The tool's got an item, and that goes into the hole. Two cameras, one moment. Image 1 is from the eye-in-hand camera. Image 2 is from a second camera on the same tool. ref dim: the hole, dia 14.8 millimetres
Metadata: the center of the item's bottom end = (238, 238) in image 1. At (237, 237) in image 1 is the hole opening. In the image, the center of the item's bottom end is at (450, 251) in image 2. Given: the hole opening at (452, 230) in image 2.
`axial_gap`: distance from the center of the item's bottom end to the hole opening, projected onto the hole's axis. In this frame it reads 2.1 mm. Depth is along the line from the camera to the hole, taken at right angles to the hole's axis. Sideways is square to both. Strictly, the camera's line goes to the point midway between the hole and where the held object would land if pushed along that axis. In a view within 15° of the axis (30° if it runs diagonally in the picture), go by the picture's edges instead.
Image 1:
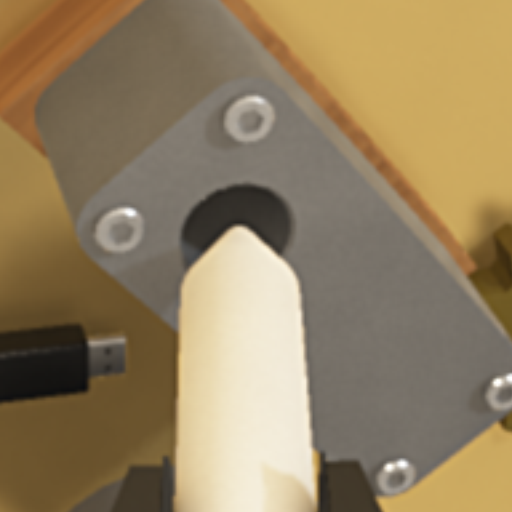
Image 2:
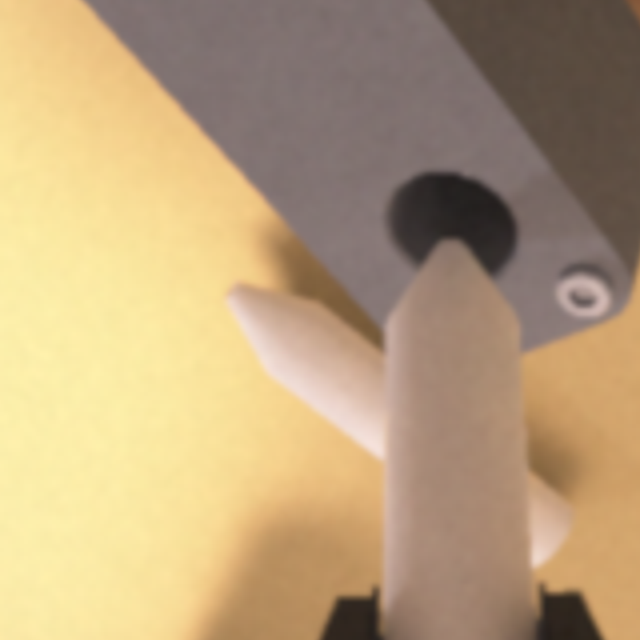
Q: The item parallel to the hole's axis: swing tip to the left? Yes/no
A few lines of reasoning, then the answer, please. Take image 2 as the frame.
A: Tip at (450, 251)
50 mm back along its center line: (459, 620)
If it were straight, that would be at (320, 612)
The difference has a component of 131.8 px to the right
At about 10.7 px/mm, that's 131.8 / 10.7 = 12.3 mm
Its back end leans asin(12.3 / 50) = 14° that way, so its tip points to the left
So: no
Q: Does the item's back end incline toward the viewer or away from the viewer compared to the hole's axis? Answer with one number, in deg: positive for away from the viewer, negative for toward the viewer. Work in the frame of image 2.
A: -5
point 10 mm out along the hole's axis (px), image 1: (259, 277)
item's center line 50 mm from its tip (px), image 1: (245, 509)
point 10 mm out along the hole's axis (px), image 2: (429, 293)
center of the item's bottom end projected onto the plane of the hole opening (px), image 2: (455, 238)
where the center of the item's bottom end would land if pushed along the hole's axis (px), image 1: (234, 230)
